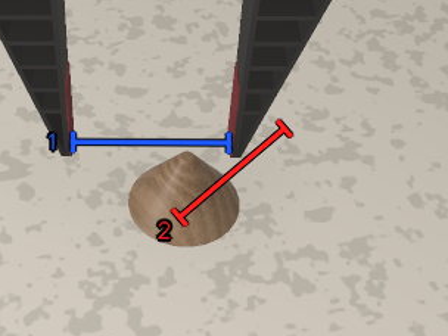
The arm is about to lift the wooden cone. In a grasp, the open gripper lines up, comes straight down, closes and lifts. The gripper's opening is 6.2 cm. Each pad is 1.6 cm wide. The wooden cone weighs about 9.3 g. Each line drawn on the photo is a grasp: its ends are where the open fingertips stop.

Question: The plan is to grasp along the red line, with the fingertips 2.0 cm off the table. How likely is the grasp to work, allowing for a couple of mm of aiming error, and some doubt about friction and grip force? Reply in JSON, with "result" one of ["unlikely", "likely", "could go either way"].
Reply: {"result": "unlikely"}
